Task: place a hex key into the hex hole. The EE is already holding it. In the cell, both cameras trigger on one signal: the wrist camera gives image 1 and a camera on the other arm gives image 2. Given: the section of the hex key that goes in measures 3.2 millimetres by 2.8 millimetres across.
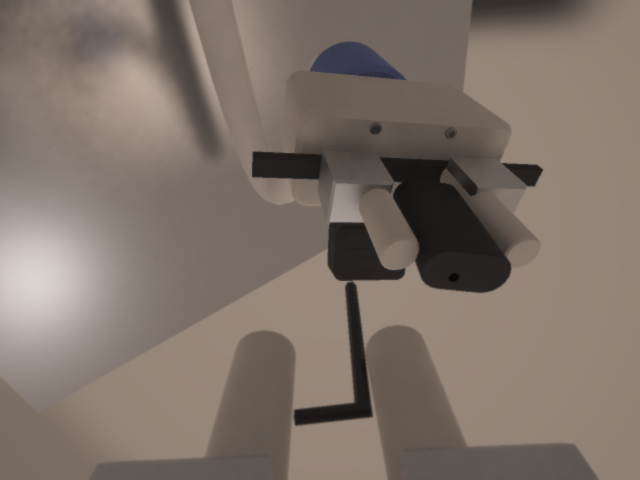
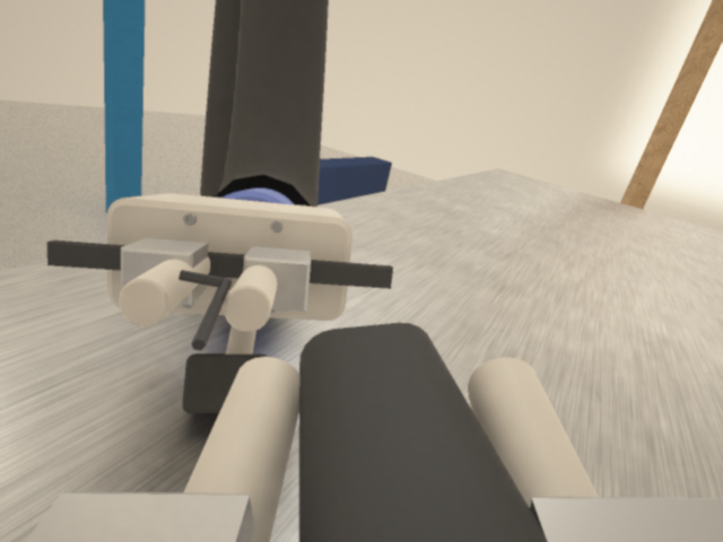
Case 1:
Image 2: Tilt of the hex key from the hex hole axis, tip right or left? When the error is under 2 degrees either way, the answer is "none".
none
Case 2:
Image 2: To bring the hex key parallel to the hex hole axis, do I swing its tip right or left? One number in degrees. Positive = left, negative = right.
0
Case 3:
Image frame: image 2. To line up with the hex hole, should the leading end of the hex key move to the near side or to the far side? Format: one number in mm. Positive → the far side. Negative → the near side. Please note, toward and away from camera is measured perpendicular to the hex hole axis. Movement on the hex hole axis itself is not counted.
-8.1
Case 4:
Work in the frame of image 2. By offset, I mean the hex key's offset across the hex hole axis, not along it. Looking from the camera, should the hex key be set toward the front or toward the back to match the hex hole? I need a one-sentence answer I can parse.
It should be set toward the front.
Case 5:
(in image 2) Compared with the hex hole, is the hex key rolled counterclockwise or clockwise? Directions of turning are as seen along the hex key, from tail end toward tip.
counterclockwise
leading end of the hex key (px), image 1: (350, 285)
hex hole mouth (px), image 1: (453, 277)
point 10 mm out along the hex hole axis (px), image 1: (464, 298)
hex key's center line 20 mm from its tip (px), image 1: (356, 339)
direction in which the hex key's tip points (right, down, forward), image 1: [-0.01, -0.51, 0.86]
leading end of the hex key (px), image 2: (198, 345)
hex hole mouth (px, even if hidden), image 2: (351, 349)
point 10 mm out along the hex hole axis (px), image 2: (346, 327)
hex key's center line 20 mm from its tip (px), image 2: (214, 307)
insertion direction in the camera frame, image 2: [0.14, 0.32, -0.93]
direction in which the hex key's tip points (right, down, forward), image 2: [0.14, 0.32, -0.93]
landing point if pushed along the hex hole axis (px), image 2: (186, 372)
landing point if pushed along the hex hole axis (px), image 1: (348, 263)
